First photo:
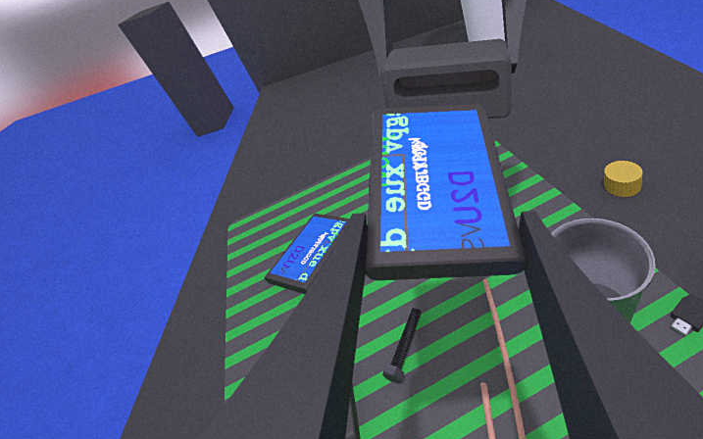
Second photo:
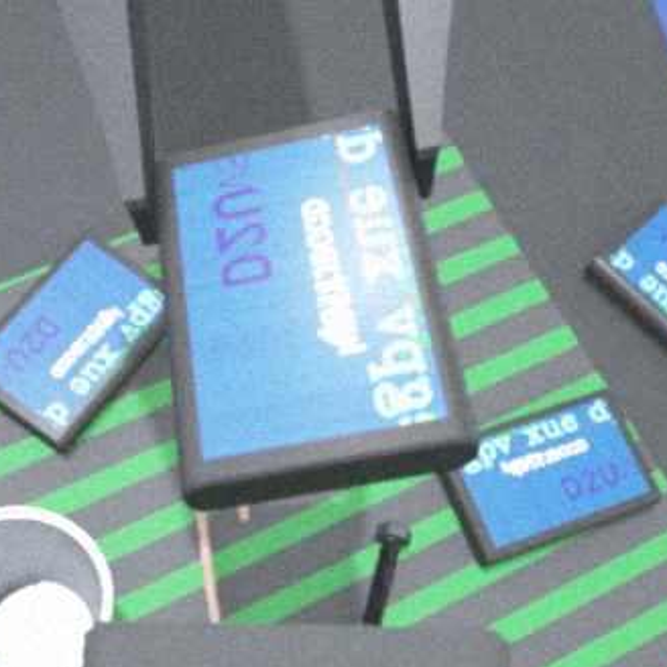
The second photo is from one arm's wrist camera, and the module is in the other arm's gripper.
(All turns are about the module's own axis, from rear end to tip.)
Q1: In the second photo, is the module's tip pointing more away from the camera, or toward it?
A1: toward
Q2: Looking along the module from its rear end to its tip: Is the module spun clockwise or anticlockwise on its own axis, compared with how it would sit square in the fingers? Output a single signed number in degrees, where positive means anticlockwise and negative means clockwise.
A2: -0.3
